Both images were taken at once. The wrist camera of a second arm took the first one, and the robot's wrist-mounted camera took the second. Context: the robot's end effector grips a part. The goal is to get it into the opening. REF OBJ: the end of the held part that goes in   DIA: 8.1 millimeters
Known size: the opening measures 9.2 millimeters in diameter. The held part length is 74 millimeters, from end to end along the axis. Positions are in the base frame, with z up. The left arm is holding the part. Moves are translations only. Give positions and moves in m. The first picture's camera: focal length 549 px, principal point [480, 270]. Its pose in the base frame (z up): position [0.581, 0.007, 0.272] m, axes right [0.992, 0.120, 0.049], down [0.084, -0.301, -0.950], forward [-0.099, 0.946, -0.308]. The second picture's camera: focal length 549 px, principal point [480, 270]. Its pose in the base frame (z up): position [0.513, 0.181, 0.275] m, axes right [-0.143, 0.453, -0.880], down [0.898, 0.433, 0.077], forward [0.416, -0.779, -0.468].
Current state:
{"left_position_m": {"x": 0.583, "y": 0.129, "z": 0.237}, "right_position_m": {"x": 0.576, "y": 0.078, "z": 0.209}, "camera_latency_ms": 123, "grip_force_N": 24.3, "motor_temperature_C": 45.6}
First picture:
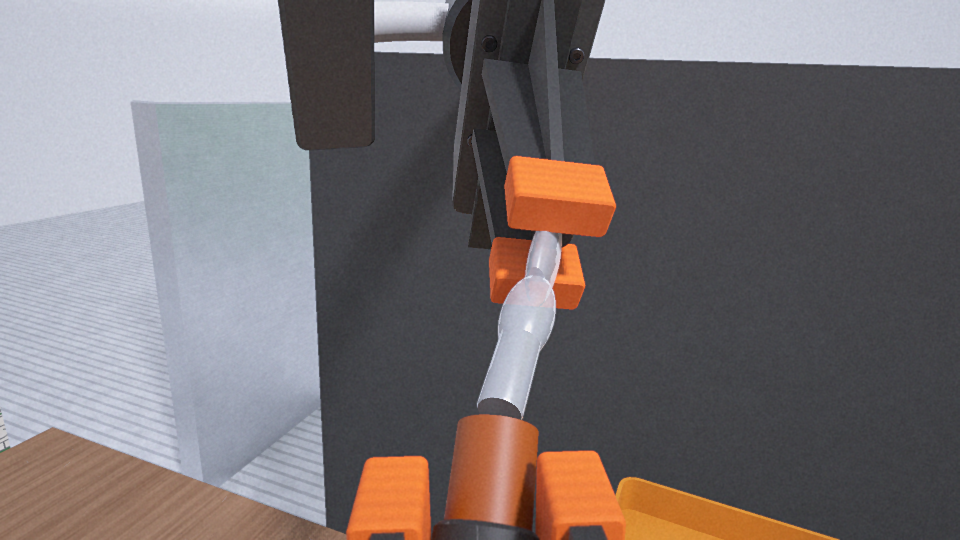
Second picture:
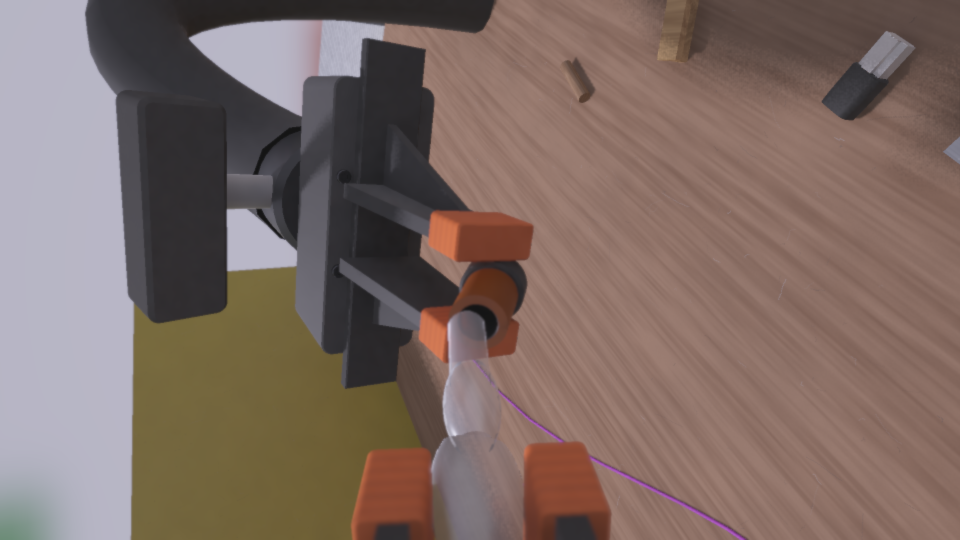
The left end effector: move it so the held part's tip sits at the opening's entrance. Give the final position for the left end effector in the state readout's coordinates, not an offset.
{"x": 0.583, "y": 0.129, "z": 0.234}
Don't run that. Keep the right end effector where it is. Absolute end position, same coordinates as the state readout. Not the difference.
{"x": 0.576, "y": 0.078, "z": 0.209}
